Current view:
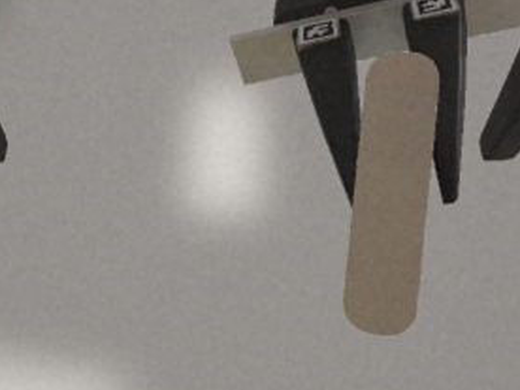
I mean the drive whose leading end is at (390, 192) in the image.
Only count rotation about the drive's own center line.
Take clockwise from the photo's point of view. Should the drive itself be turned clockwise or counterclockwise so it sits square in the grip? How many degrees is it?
16° counterclockwise
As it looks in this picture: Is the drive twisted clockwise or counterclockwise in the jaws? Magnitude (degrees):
16° clockwise
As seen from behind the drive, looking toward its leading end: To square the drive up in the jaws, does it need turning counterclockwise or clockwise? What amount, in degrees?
16° clockwise
